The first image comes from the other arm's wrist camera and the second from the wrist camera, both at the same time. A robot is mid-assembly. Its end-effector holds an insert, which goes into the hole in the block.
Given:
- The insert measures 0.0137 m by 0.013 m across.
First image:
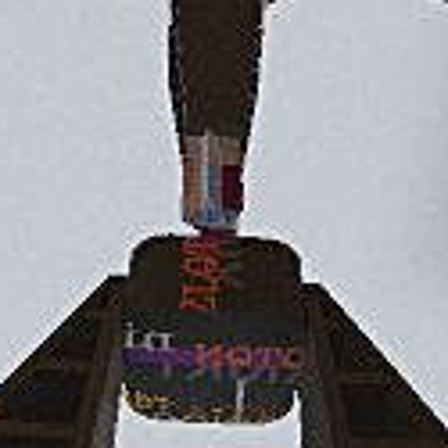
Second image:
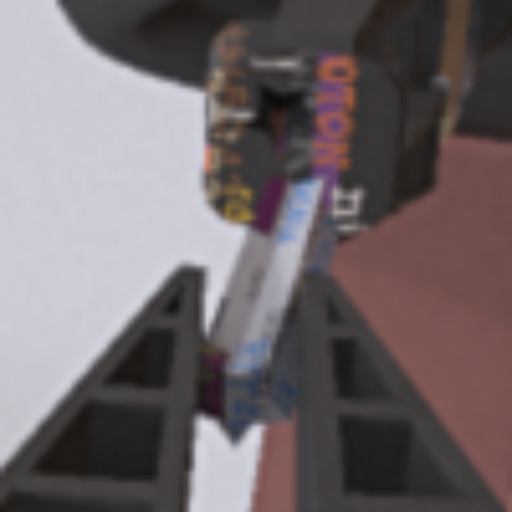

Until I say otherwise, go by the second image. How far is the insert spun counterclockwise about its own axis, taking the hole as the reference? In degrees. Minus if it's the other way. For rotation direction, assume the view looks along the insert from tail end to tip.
+5
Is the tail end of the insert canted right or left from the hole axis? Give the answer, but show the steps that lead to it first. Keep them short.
Tip at (297, 208)
50 mm back along its center line: (236, 394)
If it were straight, that would be at (303, 399)
The difference has a component of 67.7 px left
At about 8.23 px/mm, that's 67.7 / 8.23 = 8.2 mm
Its tail end leans asin(8.2 / 50) = 9° that way, so its tip points right
Answer: left
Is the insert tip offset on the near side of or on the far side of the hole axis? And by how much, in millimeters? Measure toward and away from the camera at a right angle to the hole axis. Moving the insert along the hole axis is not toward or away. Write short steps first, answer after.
The second image: tip at (297, 208), hole at (282, 116)
The first image: tip at (214, 223), hole at (241, 308)
Let g be the gap along the axis, d the offset away from the second image's camera, and s the offset to the right in the second image
s ≈ 1.9 mm
In the second image it looks 14.2 mm out along the axis: 0.39 g + 0.92 d - 0.01 s = 14.2
In the first image it looks 18.1 mm out along the axis: 0.75 g + 0.11 d + 0.65 s = 18.1
Solving: g = 21.6 mm, d = 6.3 mm
Answer: far side, 6.3 mm
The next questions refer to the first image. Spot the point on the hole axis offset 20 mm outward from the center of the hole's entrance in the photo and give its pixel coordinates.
(241, 238)
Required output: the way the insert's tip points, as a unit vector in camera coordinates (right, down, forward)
[-0.09, 0.61, -0.79]
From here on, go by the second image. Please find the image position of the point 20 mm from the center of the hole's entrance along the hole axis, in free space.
(283, 168)
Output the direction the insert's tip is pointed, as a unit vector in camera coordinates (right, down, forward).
[0.28, -0.51, 0.81]
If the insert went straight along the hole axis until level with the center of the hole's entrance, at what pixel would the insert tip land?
(294, 150)
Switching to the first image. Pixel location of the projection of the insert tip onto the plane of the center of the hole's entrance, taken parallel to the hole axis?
(212, 298)
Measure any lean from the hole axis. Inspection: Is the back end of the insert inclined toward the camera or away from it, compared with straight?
The back end is inclined 9° away from the camera.
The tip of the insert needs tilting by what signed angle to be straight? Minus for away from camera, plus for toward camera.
-9°
